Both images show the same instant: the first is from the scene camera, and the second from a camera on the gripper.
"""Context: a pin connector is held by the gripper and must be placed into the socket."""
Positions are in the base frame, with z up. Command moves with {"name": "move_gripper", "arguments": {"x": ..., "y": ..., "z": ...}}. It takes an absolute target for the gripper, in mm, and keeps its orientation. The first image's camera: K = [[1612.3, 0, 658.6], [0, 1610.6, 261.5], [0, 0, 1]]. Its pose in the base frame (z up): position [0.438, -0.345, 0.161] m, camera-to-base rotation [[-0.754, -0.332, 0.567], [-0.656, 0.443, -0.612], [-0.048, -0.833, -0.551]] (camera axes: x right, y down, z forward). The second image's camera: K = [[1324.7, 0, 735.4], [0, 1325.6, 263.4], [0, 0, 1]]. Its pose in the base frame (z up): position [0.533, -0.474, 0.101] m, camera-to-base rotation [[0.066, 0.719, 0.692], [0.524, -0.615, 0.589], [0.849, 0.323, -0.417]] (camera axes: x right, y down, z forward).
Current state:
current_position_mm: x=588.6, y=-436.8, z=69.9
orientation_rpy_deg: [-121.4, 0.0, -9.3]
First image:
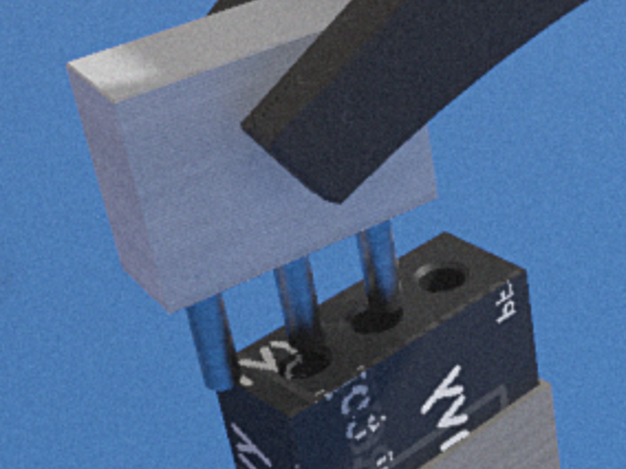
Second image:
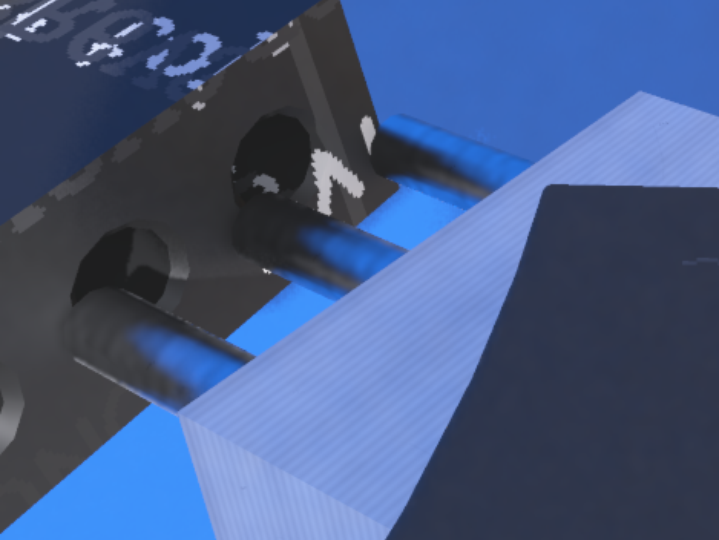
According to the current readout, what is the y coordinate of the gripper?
-436.8
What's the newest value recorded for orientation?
[-121.4, 0.0, -9.3]
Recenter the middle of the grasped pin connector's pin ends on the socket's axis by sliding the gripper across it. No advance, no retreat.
{"name": "move_gripper", "arguments": {"x": 585.8, "y": -445.8, "z": 69.9}}
